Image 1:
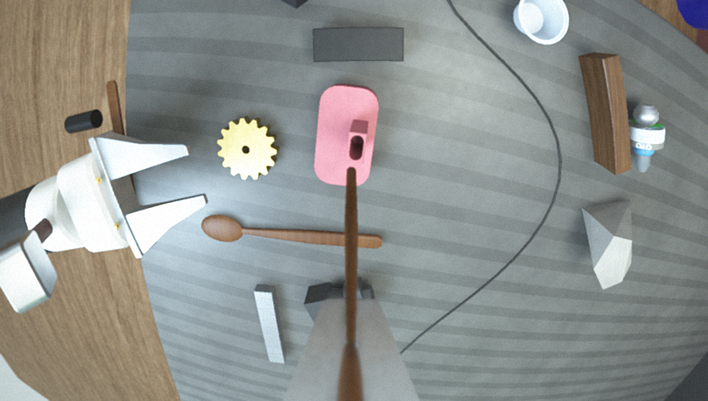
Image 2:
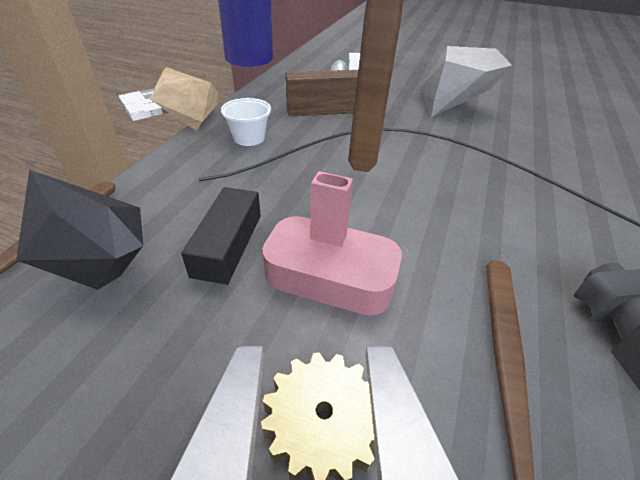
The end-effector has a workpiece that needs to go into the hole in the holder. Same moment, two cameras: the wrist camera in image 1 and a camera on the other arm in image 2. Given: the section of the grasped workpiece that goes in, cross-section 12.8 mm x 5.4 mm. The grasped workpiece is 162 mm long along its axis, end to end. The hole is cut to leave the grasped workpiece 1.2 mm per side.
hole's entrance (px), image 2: (332, 180)

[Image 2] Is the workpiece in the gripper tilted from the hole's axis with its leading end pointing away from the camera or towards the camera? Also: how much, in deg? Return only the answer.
towards, 4 degrees

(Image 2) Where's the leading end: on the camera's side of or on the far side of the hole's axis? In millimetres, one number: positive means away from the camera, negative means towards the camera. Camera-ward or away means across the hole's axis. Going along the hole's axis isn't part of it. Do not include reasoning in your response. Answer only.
-3.4

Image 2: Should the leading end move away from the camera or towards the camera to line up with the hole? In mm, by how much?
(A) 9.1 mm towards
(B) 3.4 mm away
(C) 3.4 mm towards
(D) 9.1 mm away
B
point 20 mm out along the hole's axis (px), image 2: (334, 142)
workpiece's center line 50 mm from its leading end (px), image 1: (351, 217)
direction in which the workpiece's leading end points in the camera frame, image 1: [-0.01, -0.43, 0.90]

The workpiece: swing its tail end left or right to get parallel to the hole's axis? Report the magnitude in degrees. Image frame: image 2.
left, 1 degree
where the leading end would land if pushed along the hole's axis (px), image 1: (352, 169)
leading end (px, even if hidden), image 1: (351, 174)
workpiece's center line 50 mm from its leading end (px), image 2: (378, 48)
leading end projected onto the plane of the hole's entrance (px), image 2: (359, 186)

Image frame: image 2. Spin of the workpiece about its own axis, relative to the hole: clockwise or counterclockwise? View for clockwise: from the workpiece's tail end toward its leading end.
counterclockwise
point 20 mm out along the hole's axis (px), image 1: (354, 158)
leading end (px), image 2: (361, 169)
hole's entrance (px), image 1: (356, 147)
